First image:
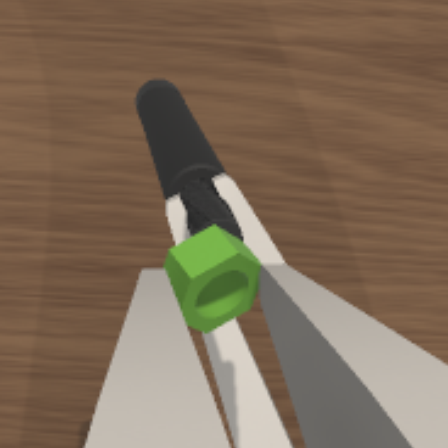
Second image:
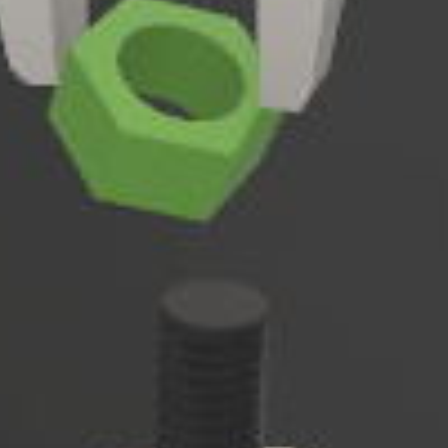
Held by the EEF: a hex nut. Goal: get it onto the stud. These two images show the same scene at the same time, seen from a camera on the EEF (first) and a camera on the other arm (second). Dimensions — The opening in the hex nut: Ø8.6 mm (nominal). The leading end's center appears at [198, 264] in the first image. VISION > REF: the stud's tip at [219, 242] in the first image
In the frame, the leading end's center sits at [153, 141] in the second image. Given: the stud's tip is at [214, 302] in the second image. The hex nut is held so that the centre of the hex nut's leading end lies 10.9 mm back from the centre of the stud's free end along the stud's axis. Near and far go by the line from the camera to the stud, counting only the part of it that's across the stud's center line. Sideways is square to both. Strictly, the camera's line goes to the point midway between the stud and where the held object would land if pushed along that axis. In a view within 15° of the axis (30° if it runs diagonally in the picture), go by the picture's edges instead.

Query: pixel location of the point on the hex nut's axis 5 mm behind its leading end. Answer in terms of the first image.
[215, 286]

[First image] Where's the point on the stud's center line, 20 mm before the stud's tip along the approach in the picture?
[241, 294]

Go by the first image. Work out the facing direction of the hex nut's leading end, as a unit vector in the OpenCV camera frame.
[-0.40, -0.58, 0.70]

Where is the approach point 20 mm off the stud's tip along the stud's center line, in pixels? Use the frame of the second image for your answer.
[220, 20]

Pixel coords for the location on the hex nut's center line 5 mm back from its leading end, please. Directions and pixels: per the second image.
[174, 90]

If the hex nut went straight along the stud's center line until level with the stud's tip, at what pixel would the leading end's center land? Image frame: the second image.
[152, 288]

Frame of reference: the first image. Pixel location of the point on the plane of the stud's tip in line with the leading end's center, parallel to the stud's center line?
[189, 238]

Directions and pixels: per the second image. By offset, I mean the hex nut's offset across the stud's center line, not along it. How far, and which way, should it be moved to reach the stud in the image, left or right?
4.3 mm right

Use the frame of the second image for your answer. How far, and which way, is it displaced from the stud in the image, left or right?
4.3 mm left

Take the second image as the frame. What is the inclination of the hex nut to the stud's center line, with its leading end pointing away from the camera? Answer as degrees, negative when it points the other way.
26

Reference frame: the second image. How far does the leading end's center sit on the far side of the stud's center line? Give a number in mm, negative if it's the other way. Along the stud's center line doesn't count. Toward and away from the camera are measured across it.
2.1

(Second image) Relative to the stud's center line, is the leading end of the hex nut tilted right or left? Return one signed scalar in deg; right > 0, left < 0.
-16

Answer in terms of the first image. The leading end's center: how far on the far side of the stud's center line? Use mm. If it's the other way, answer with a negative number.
-2.4

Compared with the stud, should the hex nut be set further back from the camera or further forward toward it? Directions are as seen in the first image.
Further back

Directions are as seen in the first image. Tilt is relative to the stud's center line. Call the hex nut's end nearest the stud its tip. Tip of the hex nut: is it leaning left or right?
Left.

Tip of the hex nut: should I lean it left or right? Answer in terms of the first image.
Right.
